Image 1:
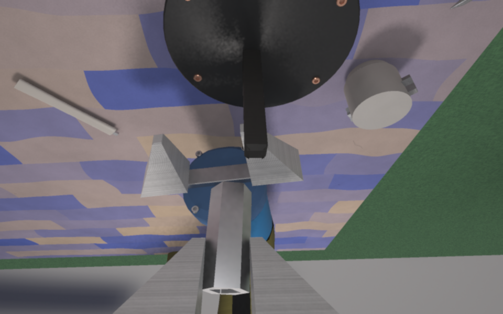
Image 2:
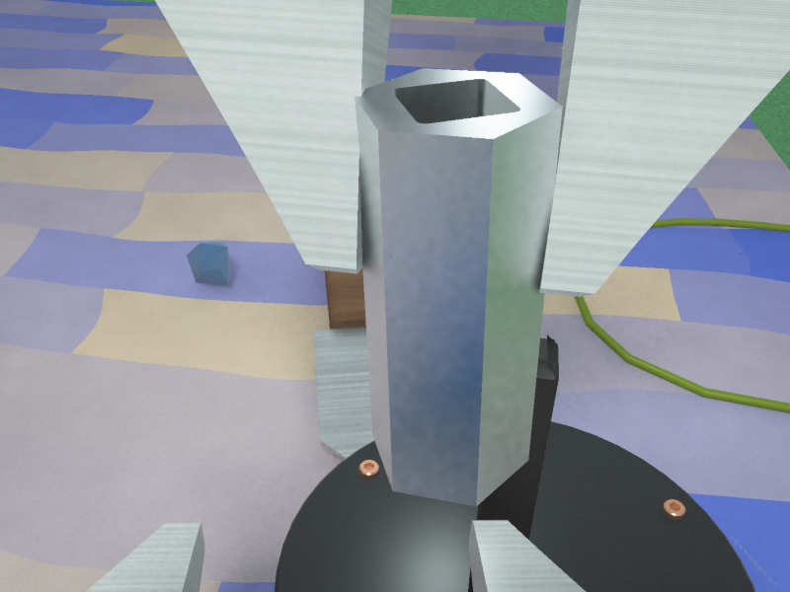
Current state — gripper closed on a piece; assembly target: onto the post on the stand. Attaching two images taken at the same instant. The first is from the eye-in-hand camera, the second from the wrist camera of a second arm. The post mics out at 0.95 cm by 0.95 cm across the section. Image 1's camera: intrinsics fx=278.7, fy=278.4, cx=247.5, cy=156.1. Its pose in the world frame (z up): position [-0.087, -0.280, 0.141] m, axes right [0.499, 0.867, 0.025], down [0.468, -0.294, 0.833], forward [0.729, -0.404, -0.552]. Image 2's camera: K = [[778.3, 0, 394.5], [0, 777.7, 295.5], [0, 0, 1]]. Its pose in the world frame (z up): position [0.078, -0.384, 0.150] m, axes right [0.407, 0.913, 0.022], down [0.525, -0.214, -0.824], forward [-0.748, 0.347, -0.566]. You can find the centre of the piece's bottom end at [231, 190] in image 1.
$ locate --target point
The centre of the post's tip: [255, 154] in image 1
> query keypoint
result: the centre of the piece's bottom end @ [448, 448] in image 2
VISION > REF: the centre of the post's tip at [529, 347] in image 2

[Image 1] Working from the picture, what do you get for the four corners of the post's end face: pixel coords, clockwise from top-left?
[247, 149], [266, 149], [264, 159], [246, 159]
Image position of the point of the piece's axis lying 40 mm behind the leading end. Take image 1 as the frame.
[226, 276]
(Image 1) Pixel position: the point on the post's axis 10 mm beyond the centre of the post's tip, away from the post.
[257, 175]
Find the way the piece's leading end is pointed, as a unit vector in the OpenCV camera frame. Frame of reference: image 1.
[0.02, -0.83, 0.56]
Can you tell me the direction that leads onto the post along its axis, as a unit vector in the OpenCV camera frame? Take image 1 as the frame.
[-0.03, -0.83, 0.55]
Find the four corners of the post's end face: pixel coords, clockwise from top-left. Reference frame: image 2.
[505, 330], [554, 335], [555, 366], [503, 360]
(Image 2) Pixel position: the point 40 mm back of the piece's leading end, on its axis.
[453, 154]
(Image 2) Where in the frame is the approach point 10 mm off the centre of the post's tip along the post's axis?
[537, 294]
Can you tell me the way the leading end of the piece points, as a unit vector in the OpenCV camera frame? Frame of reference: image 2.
[0.03, 0.83, 0.56]
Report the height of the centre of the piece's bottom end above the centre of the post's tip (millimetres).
3.2 mm
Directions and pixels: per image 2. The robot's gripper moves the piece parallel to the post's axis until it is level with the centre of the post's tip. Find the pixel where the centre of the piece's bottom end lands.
[447, 466]
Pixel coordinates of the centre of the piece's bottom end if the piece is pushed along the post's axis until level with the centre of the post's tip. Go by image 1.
[231, 184]
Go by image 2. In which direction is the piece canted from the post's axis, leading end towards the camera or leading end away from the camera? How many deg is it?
0°
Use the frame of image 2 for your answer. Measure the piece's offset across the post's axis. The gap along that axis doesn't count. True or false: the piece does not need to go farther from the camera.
False
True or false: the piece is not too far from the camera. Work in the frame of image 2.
True
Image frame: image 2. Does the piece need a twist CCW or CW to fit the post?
It needs a 24° twist CW.
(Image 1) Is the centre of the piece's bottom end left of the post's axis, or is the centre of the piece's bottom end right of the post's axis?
Left
